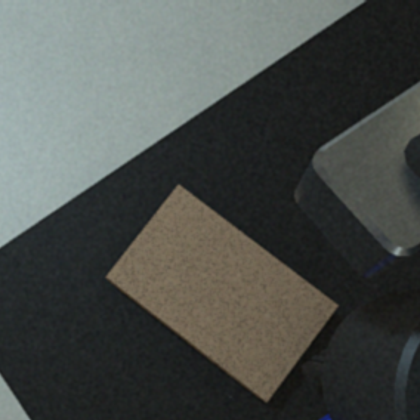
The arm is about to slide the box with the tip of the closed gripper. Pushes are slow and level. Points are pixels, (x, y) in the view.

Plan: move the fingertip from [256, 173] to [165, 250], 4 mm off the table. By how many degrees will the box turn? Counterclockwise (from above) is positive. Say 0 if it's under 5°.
30
